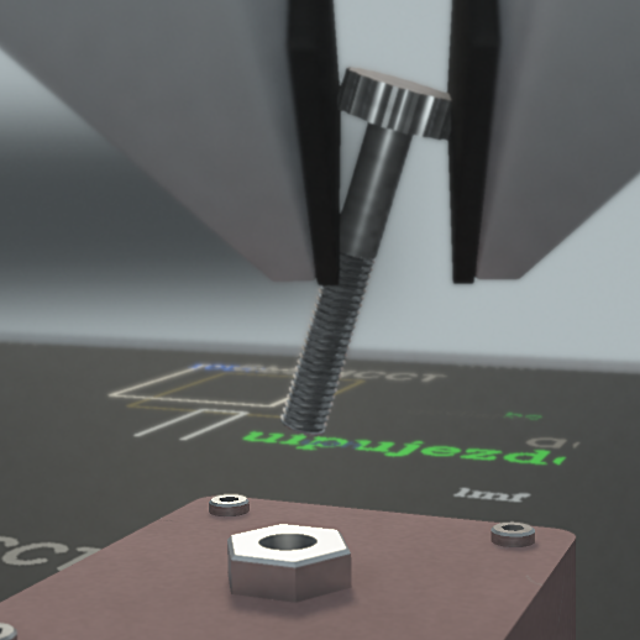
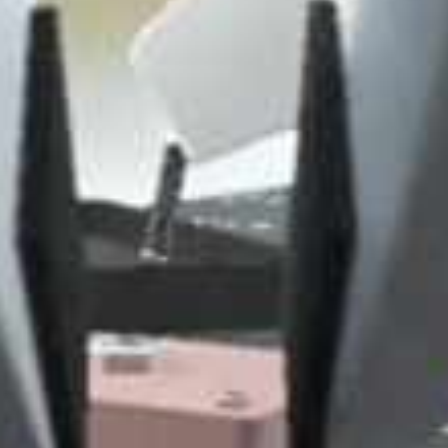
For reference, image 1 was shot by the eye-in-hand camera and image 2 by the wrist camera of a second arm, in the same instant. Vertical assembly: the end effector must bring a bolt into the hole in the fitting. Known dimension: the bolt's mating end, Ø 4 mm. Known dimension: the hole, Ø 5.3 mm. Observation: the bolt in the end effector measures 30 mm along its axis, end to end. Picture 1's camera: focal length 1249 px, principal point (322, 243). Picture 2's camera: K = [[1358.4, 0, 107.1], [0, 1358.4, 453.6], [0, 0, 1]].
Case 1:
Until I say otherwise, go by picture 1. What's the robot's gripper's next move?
Tilt the bolt's top 16° to the left and 10° further from the camera, pivoting on its bottom. Shift the bolt 1.4 mm to the left and 3.9 mm further from the camera. Then slide it straight in.
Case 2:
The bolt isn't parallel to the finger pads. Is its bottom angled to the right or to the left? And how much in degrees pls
17° left
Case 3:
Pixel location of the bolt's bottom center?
(302, 426)
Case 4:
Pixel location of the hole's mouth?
(287, 541)
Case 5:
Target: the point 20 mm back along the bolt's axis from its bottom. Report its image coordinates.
(368, 203)
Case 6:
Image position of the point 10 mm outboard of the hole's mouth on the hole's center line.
(286, 429)
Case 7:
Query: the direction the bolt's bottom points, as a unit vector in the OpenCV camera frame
[-0.27, 0.94, 0.22]
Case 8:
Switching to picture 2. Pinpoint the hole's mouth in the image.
(125, 342)
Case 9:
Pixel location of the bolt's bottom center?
(155, 260)
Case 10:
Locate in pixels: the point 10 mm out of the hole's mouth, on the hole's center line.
(125, 269)
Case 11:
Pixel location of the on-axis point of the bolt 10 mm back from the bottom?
(169, 188)
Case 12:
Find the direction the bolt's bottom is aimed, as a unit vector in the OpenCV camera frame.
[-0.20, 0.98, -0.02]
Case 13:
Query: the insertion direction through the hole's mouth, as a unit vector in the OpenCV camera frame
[-0.01, 0.97, 0.26]
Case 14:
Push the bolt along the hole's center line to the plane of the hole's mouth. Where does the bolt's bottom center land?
(154, 340)
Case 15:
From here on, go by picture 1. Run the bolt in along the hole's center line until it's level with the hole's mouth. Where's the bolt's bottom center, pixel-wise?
(304, 555)
